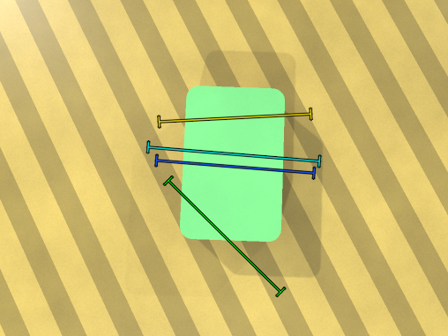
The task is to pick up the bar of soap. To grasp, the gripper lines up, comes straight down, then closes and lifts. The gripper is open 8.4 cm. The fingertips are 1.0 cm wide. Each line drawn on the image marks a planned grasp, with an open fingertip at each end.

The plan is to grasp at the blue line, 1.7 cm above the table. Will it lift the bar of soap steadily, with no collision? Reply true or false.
true
